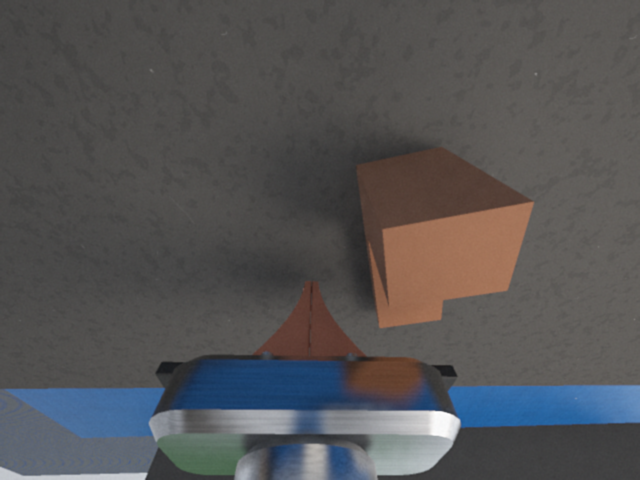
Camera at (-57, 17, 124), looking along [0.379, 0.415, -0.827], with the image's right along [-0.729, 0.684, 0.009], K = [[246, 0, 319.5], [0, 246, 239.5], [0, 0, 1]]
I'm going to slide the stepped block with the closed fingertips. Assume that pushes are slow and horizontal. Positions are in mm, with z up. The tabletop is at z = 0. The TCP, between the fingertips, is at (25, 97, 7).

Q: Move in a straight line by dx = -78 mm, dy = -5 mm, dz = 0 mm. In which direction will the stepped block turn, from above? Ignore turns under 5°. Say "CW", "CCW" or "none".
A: CW

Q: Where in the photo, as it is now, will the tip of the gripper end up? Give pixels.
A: (410, 204)
